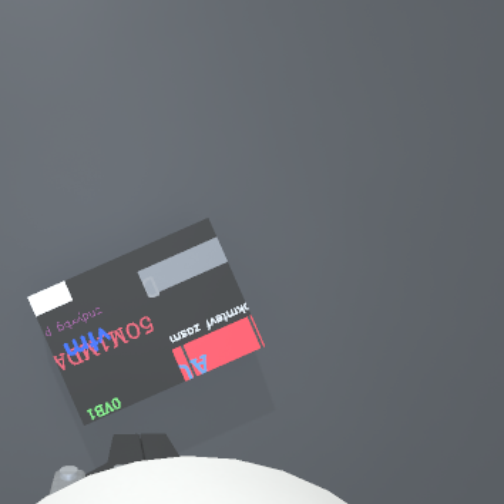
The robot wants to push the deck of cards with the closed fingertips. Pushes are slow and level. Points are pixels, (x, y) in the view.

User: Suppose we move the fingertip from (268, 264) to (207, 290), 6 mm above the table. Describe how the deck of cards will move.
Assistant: It slides along with almost no turn.
